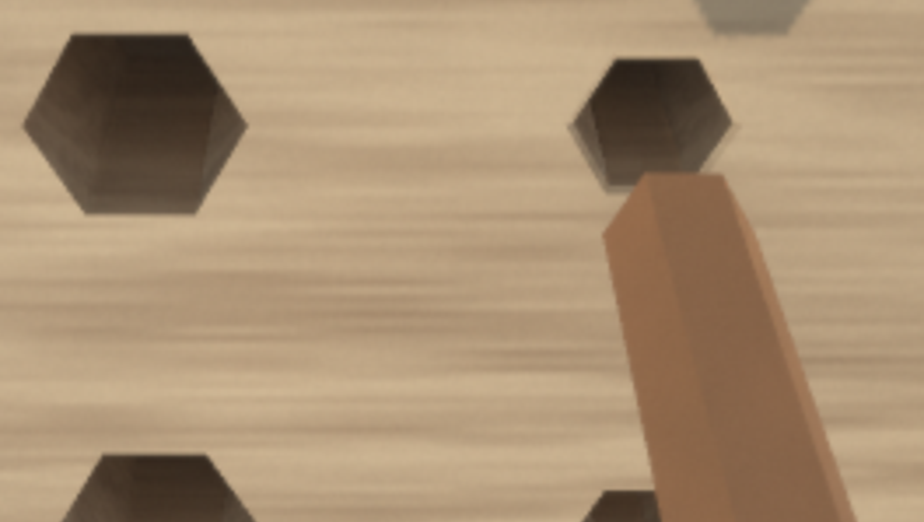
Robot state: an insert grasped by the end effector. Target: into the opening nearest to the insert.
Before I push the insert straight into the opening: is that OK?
Yes. It's lined up and straight, so push it straight in.
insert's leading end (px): (679, 234)
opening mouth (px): (654, 125)
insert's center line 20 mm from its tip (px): (711, 351)
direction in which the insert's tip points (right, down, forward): [-0.01, -0.47, 0.88]
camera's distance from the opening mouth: 19.7 cm
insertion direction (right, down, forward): [-0.01, -0.47, 0.88]
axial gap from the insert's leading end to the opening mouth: 21.7 mm
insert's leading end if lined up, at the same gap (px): (684, 228)
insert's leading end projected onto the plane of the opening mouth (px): (648, 131)
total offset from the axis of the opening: 0.7 mm
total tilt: 0.3 degrees
